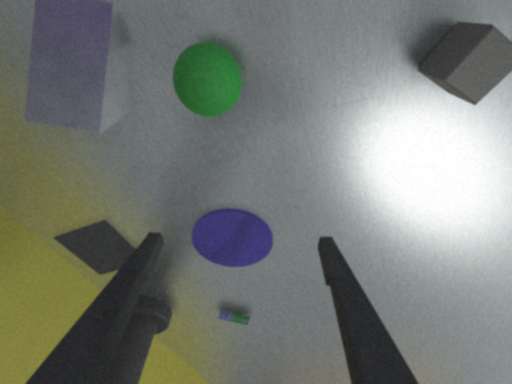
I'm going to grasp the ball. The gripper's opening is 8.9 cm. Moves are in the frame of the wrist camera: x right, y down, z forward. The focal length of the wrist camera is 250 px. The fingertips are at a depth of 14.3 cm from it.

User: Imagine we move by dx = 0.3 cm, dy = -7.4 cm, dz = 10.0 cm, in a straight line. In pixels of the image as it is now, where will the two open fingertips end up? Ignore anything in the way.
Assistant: [204, 142] and [295, 144]

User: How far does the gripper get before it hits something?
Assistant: About 10.7 cm

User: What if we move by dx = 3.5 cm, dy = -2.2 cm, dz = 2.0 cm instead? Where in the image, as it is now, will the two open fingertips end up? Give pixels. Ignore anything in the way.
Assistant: [227, 199] and [364, 202]

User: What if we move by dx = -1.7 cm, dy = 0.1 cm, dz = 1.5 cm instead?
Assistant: [145, 234] and [285, 237]

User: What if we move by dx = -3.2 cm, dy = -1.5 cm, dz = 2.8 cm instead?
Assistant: [132, 208] and [261, 212]

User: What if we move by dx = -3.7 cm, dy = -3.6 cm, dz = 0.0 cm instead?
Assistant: [98, 175] and [253, 179]

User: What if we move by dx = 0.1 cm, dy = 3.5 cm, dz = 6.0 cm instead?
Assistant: [192, 266] and [301, 269]

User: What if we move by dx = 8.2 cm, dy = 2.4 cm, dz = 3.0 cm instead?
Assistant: [296, 263] and [425, 267]

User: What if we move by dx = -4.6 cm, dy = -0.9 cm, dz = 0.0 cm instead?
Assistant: [82, 222] and [236, 226]

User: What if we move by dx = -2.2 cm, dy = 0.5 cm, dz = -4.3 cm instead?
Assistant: [70, 269] and [290, 275]
